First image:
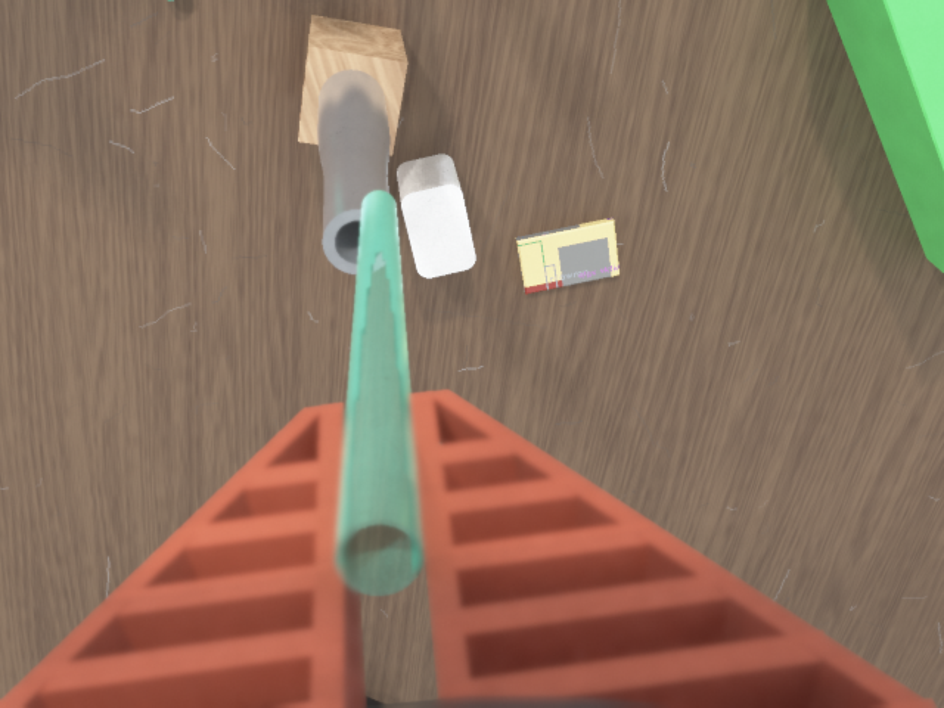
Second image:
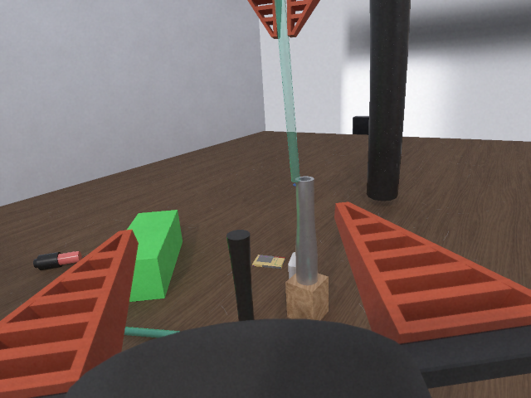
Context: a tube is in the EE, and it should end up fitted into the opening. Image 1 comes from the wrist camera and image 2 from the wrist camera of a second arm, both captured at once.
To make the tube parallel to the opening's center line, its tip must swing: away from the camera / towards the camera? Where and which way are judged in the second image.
Towards
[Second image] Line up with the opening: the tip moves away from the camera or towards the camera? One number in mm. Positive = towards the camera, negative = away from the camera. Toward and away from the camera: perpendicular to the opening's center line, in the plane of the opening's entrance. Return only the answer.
-5.8
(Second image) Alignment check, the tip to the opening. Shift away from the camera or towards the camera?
Away
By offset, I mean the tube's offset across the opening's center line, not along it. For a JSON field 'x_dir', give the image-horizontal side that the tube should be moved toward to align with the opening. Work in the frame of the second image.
right
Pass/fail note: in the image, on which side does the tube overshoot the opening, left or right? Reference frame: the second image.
Left
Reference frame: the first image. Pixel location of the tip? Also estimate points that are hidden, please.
(379, 207)
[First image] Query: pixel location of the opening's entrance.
(358, 242)
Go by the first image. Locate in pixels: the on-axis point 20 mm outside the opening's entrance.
(361, 287)
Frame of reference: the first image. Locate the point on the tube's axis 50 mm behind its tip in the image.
(379, 274)
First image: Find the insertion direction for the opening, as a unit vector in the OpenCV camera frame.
[-0.11, -0.52, 0.85]
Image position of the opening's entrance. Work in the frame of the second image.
(304, 178)
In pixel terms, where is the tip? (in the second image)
(295, 180)
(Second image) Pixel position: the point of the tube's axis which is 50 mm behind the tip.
(290, 118)
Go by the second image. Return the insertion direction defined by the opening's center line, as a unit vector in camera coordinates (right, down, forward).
[0.06, 0.94, 0.34]
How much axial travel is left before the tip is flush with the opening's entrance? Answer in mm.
0.8 mm
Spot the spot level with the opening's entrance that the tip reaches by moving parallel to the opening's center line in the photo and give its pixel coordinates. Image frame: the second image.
(295, 181)
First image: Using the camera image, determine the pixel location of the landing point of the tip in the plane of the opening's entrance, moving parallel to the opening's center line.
(378, 205)
